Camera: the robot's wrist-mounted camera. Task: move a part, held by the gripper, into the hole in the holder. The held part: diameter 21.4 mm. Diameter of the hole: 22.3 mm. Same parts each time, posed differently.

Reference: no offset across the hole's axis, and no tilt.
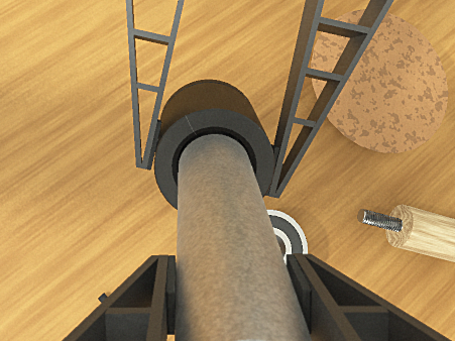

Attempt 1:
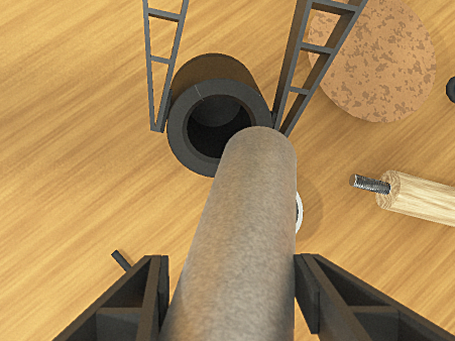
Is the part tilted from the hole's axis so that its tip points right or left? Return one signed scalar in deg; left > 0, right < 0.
-11
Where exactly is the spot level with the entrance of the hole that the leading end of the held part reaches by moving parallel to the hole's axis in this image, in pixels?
(248, 129)
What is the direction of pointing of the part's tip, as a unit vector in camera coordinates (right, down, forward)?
[0.24, -0.32, 0.92]

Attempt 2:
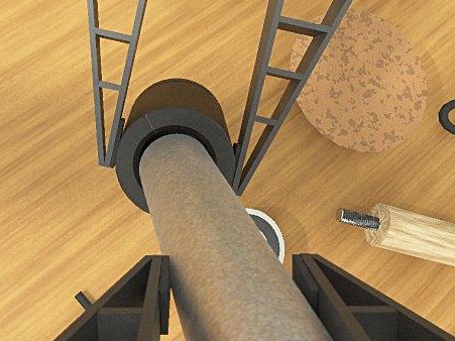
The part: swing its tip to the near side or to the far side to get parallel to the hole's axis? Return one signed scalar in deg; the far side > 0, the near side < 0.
0
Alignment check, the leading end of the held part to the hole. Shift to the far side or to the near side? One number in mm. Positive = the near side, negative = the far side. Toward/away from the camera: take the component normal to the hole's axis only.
-0.1
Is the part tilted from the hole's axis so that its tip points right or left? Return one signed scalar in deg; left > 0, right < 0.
+10
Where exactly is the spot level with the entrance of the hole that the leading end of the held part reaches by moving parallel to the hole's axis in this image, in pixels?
(175, 165)
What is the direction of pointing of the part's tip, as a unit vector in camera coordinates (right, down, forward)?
[-0.14, -0.28, 0.95]

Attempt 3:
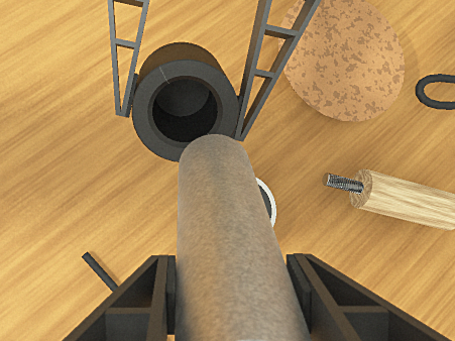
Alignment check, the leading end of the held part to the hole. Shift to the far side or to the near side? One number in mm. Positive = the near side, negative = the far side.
+11.9
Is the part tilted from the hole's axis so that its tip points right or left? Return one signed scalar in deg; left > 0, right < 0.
-2
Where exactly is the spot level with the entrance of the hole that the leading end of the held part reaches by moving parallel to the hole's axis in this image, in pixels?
(207, 142)
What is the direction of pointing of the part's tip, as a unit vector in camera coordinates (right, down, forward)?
[0.04, -0.28, 0.96]

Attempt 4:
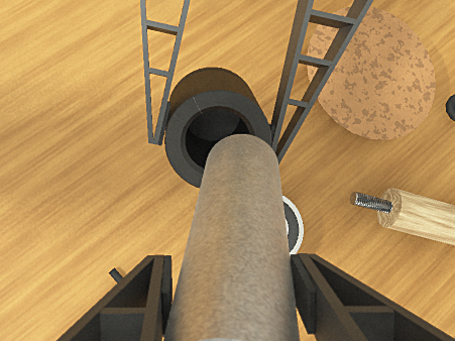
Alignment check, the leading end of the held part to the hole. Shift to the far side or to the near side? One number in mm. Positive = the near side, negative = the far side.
+1.7
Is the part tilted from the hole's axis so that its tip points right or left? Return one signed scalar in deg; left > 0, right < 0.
-7
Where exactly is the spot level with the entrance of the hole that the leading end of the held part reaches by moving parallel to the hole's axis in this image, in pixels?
(234, 143)
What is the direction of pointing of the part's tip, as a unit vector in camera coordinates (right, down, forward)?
[0.17, -0.28, 0.95]

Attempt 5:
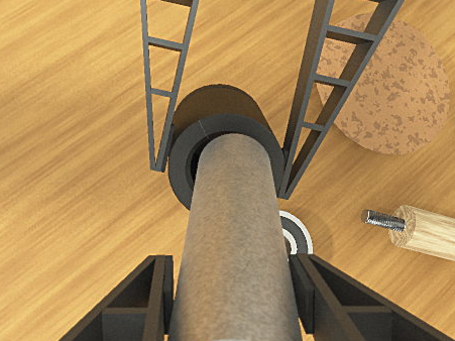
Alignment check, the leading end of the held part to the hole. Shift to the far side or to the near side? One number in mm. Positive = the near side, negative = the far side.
-2.7
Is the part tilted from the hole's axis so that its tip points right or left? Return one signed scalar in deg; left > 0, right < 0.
-5
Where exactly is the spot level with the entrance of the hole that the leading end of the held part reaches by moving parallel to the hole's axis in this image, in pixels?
(232, 160)
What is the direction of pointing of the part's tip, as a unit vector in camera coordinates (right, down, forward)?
[0.13, -0.28, 0.95]

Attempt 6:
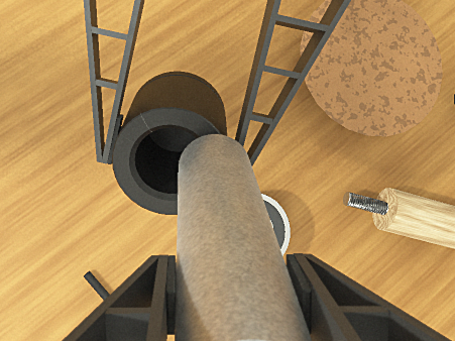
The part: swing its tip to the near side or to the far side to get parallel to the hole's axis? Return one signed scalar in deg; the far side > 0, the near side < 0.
-4
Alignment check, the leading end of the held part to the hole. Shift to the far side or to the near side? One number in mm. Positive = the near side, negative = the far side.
-1.1
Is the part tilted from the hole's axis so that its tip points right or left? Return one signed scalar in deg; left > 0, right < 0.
+2
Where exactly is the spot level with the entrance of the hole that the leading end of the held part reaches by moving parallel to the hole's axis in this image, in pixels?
(214, 163)
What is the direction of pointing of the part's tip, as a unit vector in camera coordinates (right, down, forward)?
[0.04, -0.28, 0.96]

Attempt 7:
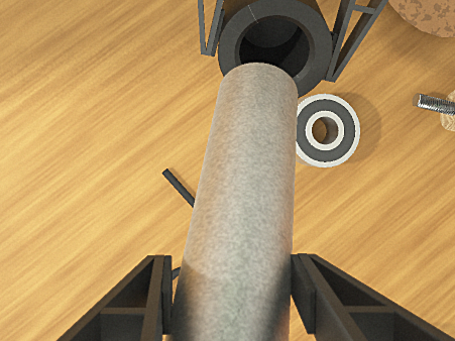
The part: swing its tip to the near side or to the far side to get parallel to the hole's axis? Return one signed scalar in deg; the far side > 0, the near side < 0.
+12
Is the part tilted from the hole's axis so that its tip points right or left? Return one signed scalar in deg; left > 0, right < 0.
-7
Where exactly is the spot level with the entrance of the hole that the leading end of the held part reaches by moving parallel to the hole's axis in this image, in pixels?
(254, 55)
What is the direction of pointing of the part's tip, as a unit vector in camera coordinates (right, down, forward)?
[0.21, -0.65, 0.73]
